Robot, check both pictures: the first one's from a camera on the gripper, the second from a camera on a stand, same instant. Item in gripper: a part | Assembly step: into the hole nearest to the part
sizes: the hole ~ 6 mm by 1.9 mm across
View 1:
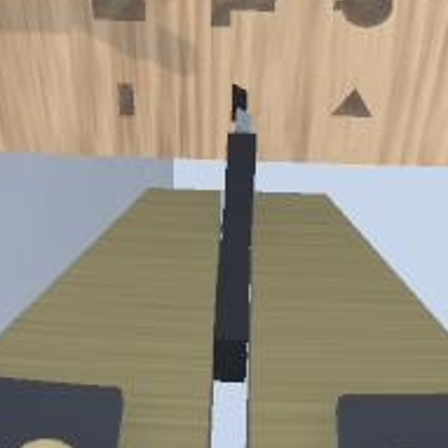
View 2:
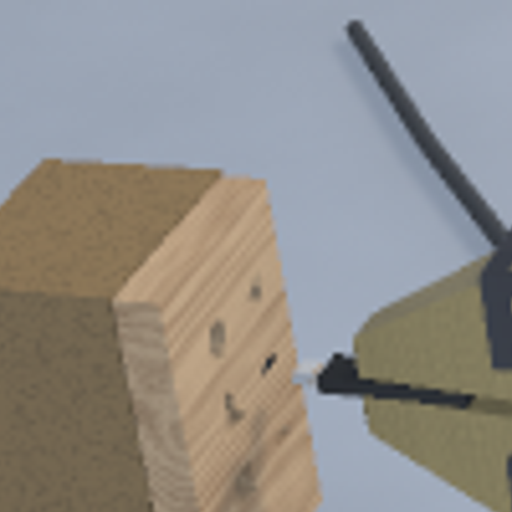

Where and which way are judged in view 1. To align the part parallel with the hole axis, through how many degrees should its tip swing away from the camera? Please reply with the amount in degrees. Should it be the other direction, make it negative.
0
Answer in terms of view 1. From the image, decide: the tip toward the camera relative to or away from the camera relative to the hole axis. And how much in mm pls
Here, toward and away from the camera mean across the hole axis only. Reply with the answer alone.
Toward, 2 mm
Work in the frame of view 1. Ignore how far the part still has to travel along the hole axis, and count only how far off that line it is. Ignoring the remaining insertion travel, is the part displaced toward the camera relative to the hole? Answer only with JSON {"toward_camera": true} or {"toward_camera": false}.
{"toward_camera": true}
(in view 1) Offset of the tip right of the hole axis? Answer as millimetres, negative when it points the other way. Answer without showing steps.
+1
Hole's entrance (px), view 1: (239, 103)
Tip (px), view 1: (243, 126)
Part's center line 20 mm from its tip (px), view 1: (234, 267)
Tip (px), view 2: (298, 370)
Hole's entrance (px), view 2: (268, 363)
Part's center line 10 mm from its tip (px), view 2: (355, 376)
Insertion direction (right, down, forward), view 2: [-0.93, -0.02, 0.37]
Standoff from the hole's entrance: 6 mm
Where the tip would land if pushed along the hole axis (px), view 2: (262, 367)
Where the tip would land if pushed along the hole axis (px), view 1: (244, 90)
